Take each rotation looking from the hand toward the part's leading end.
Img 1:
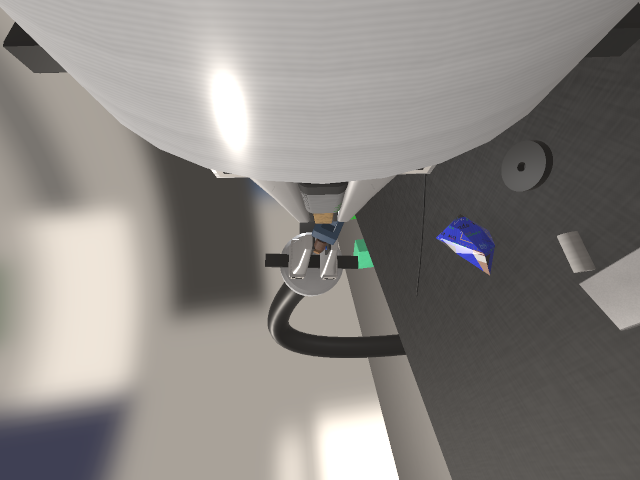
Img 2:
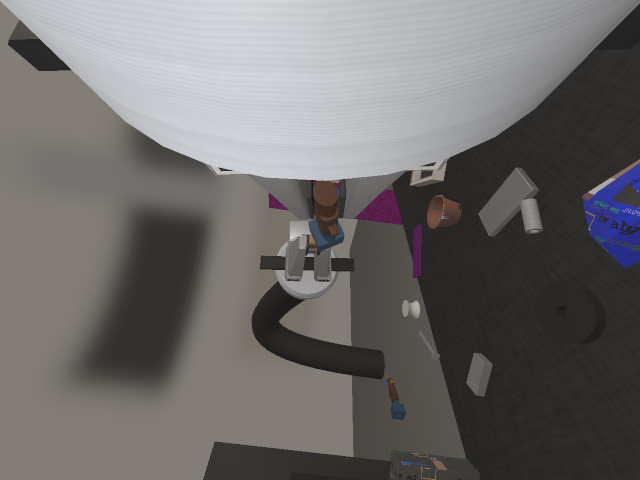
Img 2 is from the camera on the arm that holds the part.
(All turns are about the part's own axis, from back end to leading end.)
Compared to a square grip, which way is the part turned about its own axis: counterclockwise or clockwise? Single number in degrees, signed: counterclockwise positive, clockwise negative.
23
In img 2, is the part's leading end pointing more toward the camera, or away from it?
Away
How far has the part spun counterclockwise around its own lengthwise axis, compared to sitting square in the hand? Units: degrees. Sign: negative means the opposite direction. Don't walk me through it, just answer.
23
